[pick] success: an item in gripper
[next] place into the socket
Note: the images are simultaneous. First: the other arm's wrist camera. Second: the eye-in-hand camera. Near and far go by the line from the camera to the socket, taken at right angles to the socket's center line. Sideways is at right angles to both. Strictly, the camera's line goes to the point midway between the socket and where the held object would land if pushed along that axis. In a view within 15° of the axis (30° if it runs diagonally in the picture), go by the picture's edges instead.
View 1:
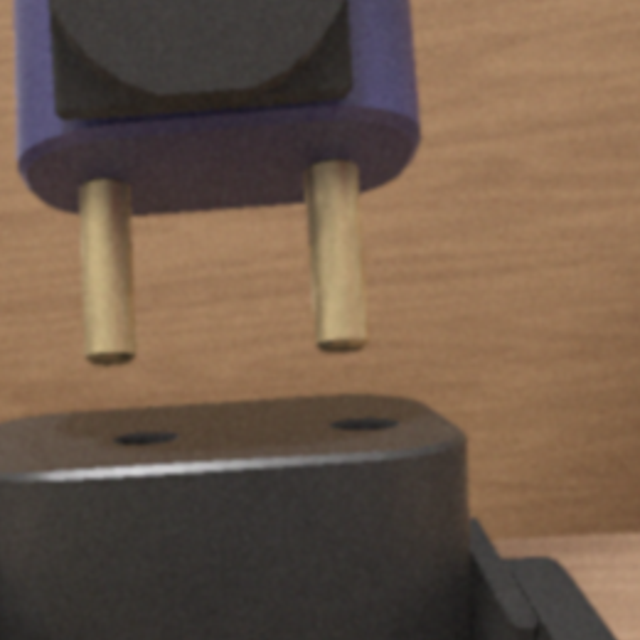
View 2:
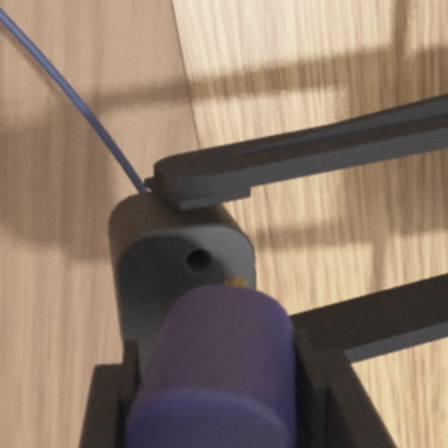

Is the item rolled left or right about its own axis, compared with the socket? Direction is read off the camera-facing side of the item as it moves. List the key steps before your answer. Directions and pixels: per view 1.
Across its tip, its midline runs from (85, 363) to (369, 348)
Matched to the socket, that would run from (84, 361) to (367, 350)
So it's rolled about 5° left
Answer: left
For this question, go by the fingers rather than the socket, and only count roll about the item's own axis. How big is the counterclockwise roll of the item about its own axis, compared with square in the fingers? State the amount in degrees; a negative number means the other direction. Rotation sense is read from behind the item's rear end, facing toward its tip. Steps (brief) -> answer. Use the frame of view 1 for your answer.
Across its tip, its midline runs from (85, 363) to (369, 348)
Square in the fingers, that would run from (84, 361) to (367, 350)
So it's rolled about 5° clockwise
Answer: -5
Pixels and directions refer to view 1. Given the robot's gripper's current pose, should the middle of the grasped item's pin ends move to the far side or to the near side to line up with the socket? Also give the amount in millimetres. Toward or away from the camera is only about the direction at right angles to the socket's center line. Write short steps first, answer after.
View 1: tip at (224, 356), socket at (254, 431)
View 2: tip at (233, 328), socket at (201, 304)
Let g be the gap along the axis, d the offset away from view 1's camera, and s the offset to the right in view 1
s ≈ -2.1 mm
In view 1 it looks 6.3 mm out along the axis: 0.98 g + 0.2 d = 6.3
In view 2 it looks 3.8 mm across the axis (right is positive): -0.92 d + 0.39 s = 3.8
Solving: g = 7.5 mm, d = -5.0 mm
Answer: 5.0 mm to the far side
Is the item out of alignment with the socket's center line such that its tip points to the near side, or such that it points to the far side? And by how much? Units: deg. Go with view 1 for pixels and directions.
18° to the near side
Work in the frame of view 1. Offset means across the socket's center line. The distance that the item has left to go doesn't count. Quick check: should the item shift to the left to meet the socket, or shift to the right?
It should shift to the right.
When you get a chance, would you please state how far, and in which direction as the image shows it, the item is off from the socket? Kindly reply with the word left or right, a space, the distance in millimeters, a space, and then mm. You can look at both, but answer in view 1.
left 2.1 mm
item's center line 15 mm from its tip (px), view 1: (216, 182)
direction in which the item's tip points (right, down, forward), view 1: [0.02, 0.98, -0.17]
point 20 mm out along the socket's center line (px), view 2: (223, 354)
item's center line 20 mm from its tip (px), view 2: (224, 384)
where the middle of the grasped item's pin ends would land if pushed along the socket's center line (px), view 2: (225, 311)
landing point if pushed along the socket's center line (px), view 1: (229, 444)
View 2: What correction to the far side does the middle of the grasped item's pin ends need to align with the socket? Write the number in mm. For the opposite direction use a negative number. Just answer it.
-4.0
